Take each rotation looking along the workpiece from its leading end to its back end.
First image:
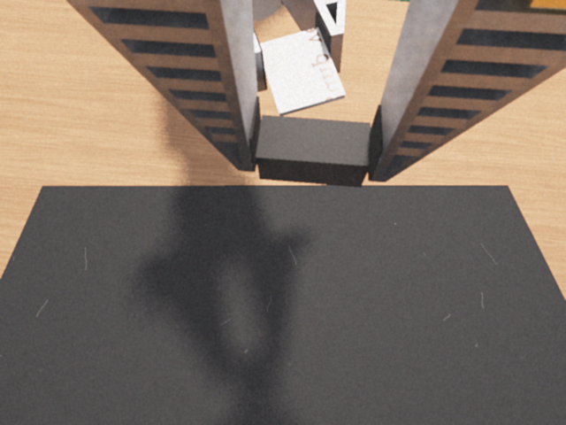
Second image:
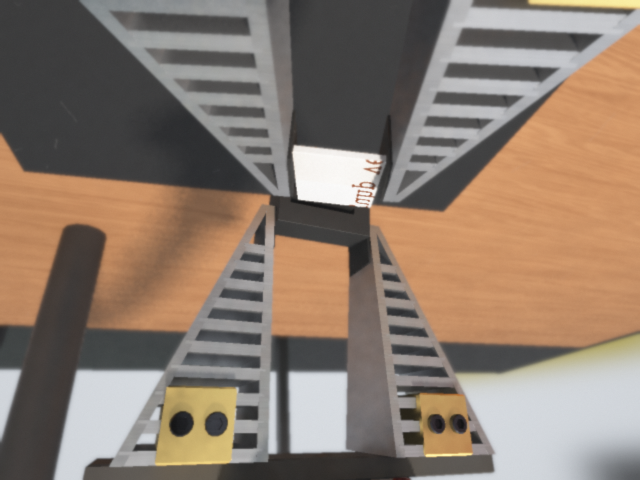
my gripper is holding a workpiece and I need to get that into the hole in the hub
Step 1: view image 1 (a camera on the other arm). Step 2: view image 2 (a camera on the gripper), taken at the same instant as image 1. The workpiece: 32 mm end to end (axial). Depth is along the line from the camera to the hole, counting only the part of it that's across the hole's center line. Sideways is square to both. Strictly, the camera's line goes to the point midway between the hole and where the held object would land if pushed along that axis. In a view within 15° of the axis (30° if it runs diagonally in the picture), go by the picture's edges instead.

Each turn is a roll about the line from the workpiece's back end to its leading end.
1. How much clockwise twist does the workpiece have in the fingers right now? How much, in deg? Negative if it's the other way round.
-3.8
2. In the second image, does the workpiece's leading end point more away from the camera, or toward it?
Away
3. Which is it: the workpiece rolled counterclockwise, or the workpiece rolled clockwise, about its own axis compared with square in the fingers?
Counterclockwise
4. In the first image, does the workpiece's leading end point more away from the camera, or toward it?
Toward
